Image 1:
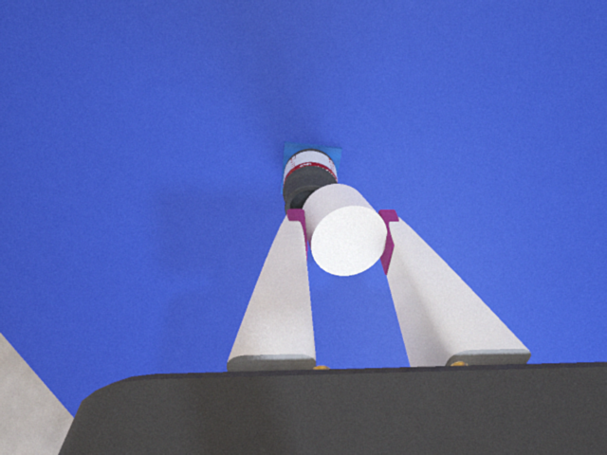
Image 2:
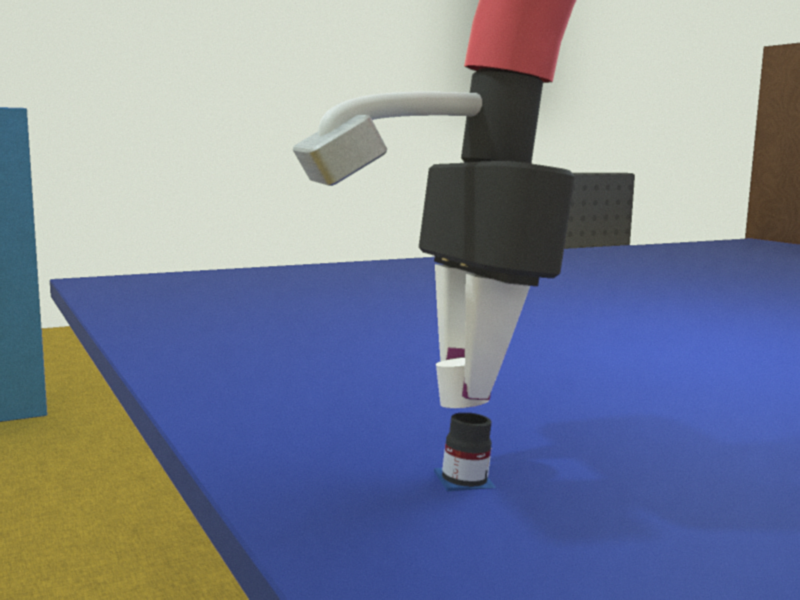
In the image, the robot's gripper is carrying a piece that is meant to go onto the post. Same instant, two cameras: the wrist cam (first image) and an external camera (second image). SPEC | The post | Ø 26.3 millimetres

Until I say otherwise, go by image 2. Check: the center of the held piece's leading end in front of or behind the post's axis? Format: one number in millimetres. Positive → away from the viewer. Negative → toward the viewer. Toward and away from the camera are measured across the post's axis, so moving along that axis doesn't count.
+9
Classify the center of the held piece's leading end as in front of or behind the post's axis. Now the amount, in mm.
Behind, 9 mm
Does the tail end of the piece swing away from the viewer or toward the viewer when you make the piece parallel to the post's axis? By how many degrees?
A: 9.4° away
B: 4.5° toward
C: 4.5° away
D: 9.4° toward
B
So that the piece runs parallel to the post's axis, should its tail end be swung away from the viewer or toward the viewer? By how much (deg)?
Toward, 4.5°
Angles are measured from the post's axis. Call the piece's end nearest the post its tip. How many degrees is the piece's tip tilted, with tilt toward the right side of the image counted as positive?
12.5°
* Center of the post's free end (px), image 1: (311, 209)
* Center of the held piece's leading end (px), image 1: (334, 215)
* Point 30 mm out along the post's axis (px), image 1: (312, 247)
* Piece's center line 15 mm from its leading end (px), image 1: (342, 229)
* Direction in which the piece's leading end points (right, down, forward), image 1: [-0.17, -0.43, 0.89]
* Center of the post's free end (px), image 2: (471, 418)
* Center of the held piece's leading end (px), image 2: (464, 402)
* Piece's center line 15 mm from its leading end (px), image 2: (462, 380)
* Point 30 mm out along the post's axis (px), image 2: (476, 373)
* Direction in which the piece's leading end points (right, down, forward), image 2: [0.11, 0.99, 0.07]
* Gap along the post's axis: 7 mm
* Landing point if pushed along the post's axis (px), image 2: (463, 413)
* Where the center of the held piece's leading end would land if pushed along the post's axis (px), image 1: (333, 207)
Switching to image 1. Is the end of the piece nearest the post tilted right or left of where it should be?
left
